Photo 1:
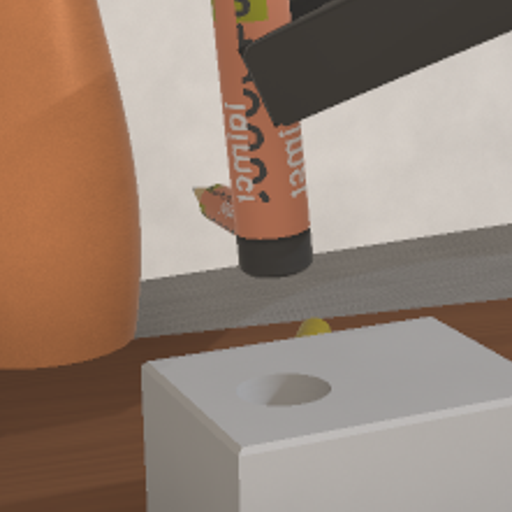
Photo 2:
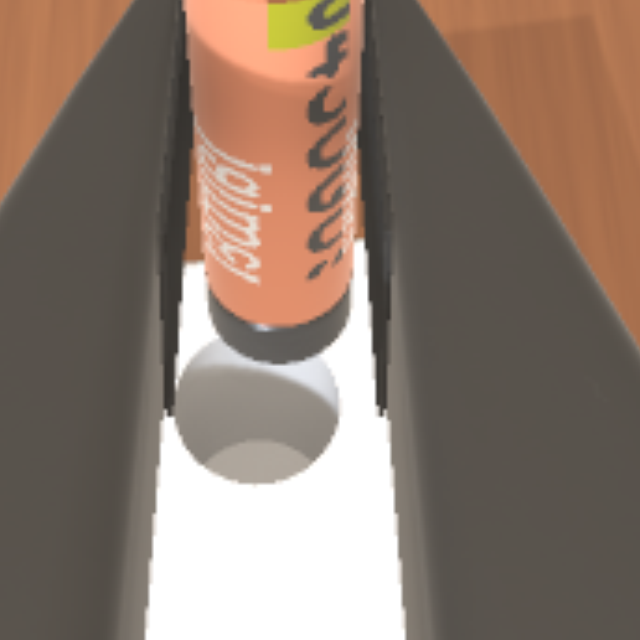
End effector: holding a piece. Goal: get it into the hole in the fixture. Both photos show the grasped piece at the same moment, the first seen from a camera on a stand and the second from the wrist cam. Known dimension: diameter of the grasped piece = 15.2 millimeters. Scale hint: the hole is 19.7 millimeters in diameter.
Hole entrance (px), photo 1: (283, 389)
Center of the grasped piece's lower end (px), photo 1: (276, 268)
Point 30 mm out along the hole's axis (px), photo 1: (279, 248)
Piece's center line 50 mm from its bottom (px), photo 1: (252, 24)
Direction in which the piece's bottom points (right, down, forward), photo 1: [0.08, 0.96, 0.26]
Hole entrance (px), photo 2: (256, 404)
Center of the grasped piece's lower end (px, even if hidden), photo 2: (279, 305)
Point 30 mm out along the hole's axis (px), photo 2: (254, 285)
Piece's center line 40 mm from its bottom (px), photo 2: (275, 68)
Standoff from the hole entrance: 25.2 mm
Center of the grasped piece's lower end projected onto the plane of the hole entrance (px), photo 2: (279, 403)
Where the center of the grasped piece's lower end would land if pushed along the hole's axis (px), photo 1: (279, 385)

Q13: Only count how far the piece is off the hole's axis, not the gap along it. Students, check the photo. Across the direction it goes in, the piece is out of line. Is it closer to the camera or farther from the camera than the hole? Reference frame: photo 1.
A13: Farther

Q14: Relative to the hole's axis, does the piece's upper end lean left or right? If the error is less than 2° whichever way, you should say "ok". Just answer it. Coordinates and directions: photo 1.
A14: Left

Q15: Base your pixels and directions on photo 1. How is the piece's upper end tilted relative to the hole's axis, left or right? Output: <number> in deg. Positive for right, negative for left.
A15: -4

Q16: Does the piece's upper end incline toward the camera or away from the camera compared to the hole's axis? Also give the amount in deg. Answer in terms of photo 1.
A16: Toward, 2°

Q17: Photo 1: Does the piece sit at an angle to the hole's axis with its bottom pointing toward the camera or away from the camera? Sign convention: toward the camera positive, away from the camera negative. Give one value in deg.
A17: -2
